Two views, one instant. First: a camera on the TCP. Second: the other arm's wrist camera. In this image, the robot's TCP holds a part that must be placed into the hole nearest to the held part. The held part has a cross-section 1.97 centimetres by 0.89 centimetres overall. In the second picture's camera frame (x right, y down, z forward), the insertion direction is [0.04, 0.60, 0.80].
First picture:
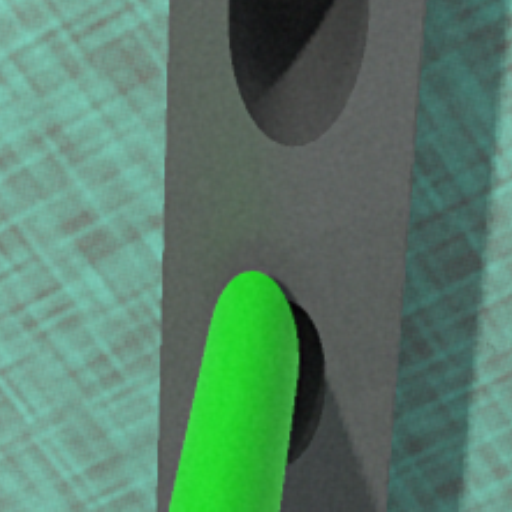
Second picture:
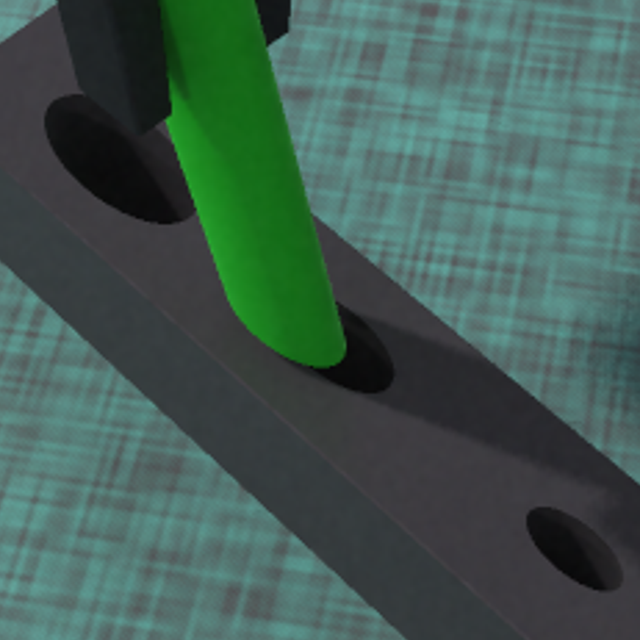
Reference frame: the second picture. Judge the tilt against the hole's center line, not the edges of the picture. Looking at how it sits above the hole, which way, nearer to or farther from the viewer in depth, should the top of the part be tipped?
Away from the viewer
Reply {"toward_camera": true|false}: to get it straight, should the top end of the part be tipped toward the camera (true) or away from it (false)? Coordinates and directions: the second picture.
{"toward_camera": false}
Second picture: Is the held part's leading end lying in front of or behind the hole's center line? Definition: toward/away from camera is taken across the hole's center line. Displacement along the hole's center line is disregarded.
Behind
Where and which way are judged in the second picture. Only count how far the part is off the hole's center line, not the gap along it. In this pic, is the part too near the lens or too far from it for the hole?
Too far
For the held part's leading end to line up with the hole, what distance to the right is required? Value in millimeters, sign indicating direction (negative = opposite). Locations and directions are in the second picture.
5.4
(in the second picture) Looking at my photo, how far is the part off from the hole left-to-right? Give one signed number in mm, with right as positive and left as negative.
-5.4 mm
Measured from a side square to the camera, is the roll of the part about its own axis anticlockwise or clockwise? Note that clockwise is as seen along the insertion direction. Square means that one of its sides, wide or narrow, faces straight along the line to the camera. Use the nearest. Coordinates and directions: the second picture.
Anticlockwise
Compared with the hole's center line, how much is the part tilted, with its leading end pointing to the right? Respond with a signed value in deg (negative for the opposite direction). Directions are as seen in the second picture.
4.2
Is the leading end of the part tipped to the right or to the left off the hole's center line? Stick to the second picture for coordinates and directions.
Right
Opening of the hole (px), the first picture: (279, 384)
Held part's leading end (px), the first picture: (252, 358)
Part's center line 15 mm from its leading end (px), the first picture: (234, 464)
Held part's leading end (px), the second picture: (284, 314)
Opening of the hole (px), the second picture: (331, 339)
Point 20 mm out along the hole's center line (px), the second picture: (320, 247)
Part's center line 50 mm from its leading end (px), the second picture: (212, 82)
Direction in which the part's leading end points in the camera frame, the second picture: [0.10, 0.54, 0.83]
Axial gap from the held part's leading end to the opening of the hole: 3.1 mm
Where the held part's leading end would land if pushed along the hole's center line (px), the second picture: (286, 328)
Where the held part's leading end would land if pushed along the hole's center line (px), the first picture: (253, 338)
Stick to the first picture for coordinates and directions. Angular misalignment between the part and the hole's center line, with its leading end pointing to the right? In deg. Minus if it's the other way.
5.4
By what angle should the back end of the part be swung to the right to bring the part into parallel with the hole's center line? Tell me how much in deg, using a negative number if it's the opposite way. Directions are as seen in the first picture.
5.4
